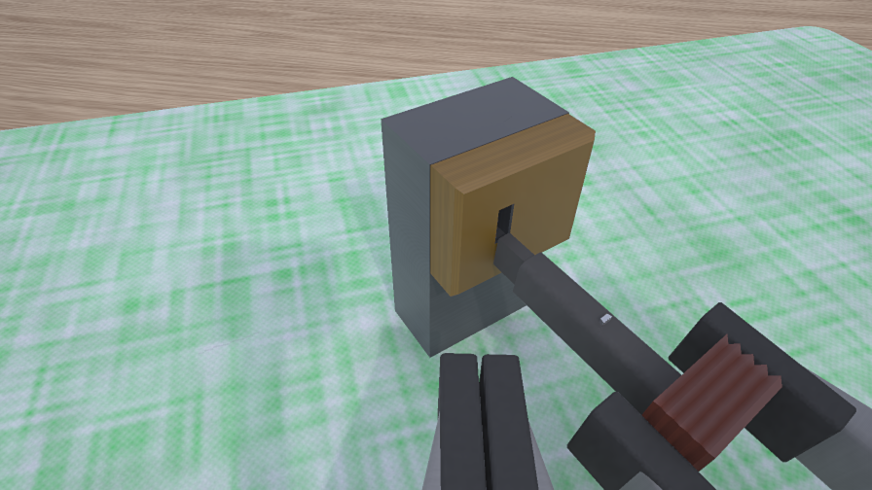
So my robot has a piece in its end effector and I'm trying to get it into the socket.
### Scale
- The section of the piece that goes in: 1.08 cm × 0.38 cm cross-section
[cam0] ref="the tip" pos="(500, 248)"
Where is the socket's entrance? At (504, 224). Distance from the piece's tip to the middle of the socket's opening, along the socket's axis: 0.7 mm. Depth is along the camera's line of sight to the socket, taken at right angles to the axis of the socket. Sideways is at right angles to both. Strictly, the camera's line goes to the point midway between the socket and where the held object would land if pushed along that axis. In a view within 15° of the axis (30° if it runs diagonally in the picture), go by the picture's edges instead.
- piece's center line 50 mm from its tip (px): (650, 386)
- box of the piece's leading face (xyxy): [493, 233, 508, 263]
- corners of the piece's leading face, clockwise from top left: (498, 238), (508, 233), (502, 257), (493, 263)
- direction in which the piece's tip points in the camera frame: [-0.60, -0.61, 0.51]
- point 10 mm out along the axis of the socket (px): (528, 246)
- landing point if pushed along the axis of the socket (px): (499, 246)
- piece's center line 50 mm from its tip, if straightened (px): (643, 386)
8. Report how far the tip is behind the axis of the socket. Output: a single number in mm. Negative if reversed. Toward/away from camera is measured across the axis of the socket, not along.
+6.0
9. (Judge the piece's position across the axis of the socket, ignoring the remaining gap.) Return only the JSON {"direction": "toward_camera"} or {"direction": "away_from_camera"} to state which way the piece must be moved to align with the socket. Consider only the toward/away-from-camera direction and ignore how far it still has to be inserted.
{"direction": "toward_camera"}
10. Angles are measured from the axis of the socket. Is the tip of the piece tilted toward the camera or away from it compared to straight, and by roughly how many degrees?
Toward the camera, 7.0°
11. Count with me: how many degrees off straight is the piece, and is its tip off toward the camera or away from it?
7.0 degrees, toward the camera.
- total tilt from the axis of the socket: 7.1 degrees
